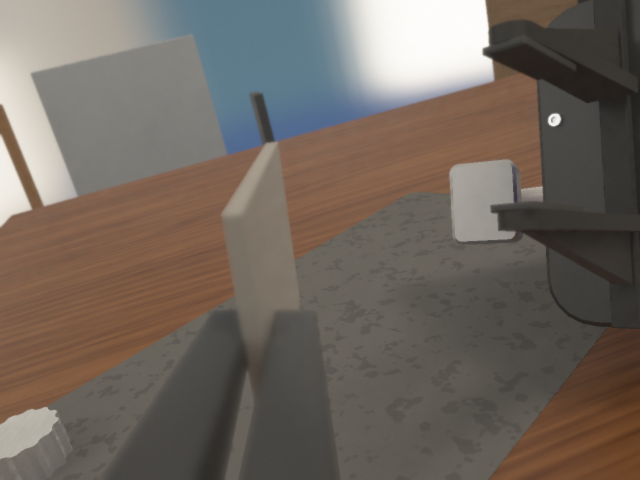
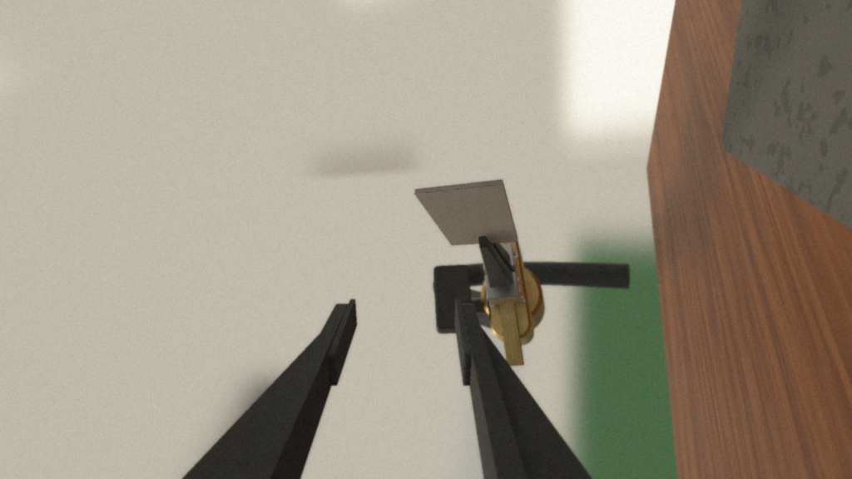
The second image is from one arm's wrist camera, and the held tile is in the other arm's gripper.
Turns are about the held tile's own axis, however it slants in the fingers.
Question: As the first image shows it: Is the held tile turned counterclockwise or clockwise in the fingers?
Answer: Counterclockwise
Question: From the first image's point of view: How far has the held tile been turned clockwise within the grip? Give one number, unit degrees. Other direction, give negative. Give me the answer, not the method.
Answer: -7
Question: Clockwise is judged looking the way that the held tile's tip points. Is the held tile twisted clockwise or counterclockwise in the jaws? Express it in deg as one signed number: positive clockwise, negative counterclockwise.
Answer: -7
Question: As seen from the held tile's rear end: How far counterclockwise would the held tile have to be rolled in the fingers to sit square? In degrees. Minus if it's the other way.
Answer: -7
